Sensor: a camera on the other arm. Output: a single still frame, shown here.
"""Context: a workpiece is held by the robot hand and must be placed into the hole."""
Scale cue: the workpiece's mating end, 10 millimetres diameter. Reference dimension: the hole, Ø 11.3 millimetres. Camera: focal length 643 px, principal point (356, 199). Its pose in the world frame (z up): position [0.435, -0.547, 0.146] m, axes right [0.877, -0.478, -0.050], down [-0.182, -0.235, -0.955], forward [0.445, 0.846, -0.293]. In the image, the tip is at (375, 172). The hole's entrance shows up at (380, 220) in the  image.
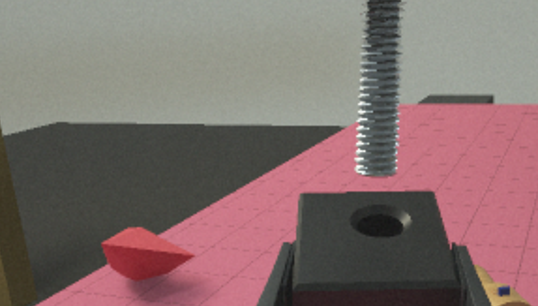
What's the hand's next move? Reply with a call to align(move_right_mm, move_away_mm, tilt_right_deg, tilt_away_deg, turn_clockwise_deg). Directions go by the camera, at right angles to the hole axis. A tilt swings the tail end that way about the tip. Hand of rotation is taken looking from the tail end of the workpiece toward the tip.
align(1.4, 0.7, -1, -15, 0)
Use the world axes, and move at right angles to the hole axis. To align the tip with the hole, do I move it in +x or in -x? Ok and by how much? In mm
+x, 2 mm
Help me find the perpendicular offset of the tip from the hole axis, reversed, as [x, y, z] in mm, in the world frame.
[1.6, -0.1, 0.1]
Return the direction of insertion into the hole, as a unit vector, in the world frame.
[0.06, 0.23, -0.97]
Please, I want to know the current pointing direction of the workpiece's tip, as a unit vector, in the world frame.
[-0.09, 0.02, -1.00]
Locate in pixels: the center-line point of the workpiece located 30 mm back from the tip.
(382, 38)
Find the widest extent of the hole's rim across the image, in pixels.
47 px
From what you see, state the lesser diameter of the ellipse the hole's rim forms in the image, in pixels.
25 px
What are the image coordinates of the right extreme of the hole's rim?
(403, 221)
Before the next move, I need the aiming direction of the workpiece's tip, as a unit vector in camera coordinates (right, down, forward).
[-0.04, 0.96, 0.27]
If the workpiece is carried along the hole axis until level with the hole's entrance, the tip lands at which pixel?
(374, 221)
